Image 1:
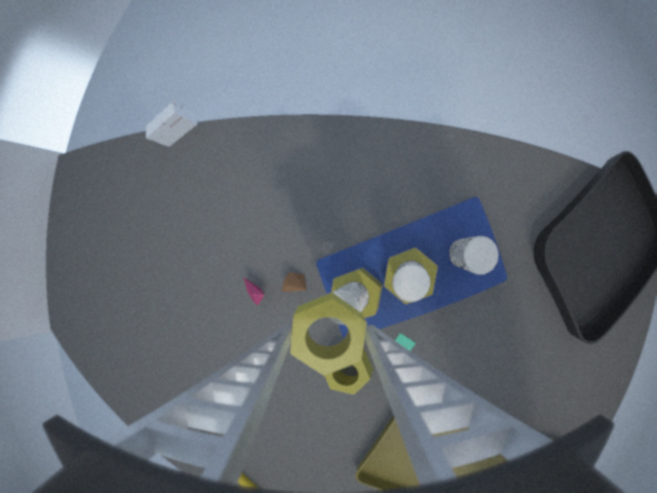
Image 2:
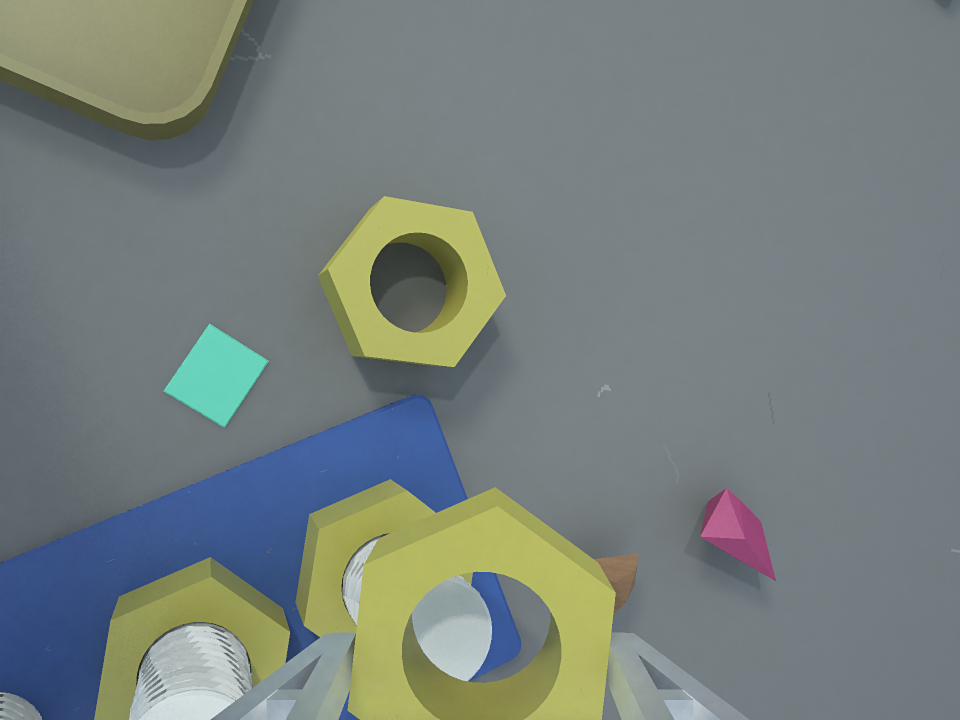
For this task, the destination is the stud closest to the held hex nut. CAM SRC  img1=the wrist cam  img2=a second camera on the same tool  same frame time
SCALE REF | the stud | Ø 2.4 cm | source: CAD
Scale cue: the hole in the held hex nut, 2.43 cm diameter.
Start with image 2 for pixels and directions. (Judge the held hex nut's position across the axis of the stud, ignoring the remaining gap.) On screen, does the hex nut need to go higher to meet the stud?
No

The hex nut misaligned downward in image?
No

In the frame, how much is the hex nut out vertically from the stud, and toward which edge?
9.0 mm, toward the top edge

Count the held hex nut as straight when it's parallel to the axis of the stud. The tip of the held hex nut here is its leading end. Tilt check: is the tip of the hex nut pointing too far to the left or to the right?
right

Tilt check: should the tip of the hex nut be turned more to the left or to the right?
left

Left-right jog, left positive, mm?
3.8 mm

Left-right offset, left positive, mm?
-3.8 mm

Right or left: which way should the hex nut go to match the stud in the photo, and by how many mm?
Left, 3.8 mm
